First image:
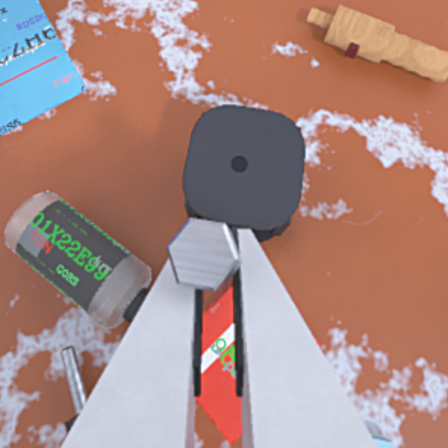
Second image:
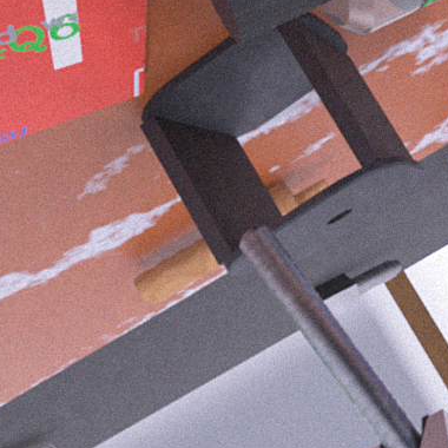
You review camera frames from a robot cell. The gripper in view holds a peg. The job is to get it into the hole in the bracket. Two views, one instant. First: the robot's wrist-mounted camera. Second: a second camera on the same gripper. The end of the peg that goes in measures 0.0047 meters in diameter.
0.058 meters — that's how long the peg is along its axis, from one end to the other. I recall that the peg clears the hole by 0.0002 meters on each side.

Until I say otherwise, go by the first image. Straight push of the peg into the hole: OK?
Not yet. Tilt the peg's tail end 8° to the right, pivoting on its tip. Shift the peg 1.3 mm to the right and 29.3 mm toward the top of the picture. Then push it straight in.
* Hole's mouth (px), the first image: (239, 164)
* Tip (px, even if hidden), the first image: (236, 269)
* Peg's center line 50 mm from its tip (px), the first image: (209, 256)
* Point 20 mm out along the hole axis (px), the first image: (242, 142)
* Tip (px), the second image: (251, 233)
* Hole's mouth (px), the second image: (339, 216)
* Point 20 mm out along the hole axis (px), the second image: (400, 317)
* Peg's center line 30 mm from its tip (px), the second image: (385, 416)
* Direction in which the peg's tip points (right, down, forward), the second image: [-0.61, -0.77, 0.20]
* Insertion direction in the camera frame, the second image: [-0.52, -0.84, 0.13]
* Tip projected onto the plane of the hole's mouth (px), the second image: (248, 228)
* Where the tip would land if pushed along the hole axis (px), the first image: (236, 270)
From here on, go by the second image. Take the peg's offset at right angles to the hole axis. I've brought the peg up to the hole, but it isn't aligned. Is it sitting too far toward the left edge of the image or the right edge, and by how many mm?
The left edge, 12.6 mm
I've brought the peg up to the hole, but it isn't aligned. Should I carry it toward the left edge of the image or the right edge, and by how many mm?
The right edge, 12.6 mm
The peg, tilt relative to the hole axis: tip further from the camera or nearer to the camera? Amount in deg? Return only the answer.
Further, 5°
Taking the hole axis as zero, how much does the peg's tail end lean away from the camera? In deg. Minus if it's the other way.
-5
